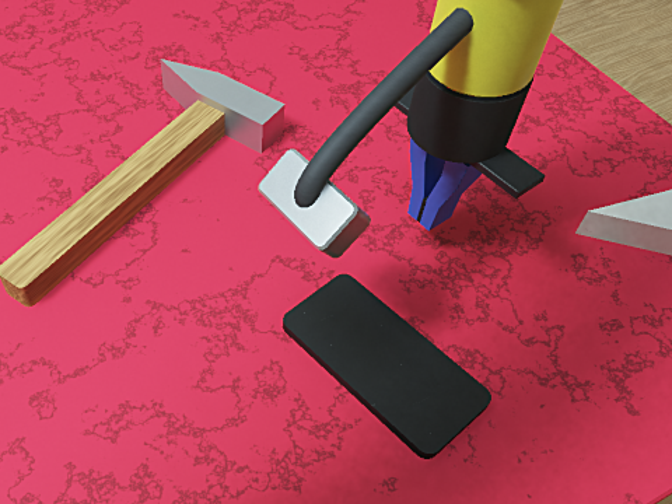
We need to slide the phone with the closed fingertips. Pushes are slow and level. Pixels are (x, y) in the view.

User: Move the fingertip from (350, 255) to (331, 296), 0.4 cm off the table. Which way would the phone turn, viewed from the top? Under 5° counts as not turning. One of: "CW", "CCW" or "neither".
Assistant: CCW
